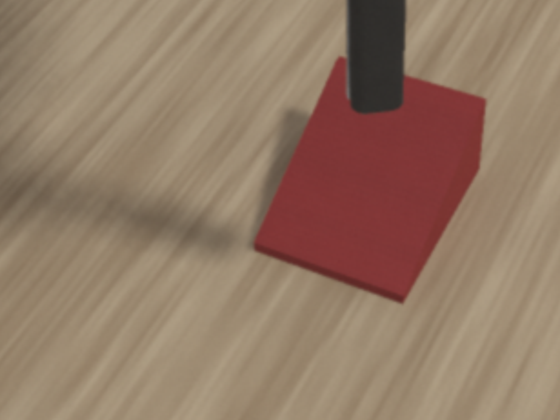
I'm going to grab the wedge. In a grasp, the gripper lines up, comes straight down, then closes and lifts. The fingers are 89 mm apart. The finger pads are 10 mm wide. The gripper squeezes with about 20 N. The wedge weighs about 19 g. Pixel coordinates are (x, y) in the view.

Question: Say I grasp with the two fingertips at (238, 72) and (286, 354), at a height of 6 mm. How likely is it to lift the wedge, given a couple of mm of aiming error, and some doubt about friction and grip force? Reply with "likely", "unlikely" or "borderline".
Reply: unlikely
